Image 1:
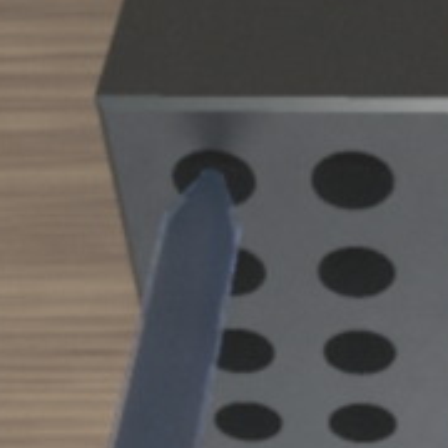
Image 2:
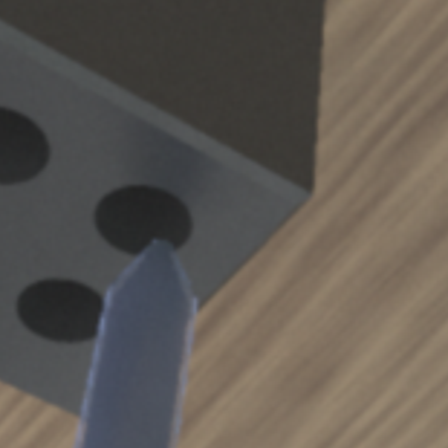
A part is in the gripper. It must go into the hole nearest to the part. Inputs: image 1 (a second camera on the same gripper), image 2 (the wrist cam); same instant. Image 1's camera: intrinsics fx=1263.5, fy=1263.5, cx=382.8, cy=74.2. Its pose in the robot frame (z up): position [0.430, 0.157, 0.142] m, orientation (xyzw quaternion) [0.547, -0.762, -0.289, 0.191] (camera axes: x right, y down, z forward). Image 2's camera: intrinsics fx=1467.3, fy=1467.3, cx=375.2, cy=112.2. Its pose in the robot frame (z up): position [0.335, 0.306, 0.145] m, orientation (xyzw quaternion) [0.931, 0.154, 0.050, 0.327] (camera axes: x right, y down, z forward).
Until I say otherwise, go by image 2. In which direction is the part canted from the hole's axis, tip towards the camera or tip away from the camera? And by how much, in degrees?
2.0 degrees away

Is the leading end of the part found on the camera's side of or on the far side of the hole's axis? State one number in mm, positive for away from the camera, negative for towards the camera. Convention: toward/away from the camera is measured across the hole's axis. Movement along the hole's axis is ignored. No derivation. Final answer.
1

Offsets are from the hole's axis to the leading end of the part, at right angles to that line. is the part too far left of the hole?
no

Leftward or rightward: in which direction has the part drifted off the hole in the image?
Rightward
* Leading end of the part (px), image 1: (212, 175)
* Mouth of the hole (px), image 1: (214, 179)
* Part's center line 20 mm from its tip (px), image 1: (180, 325)
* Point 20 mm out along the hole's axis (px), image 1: (188, 325)
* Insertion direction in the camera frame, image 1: [0.02, -0.65, 0.76]
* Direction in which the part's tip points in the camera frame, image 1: [0.05, -0.66, 0.75]
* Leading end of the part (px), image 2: (161, 247)
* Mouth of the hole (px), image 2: (143, 221)
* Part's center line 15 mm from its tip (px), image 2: (140, 364)
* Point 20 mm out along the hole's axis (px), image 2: (111, 385)
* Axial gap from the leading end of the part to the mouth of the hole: 2 mm
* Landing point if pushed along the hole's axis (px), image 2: (163, 235)
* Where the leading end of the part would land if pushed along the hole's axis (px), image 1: (214, 164)

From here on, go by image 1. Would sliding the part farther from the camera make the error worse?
No

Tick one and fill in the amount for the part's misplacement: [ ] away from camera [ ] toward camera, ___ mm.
Toward camera, 2 mm
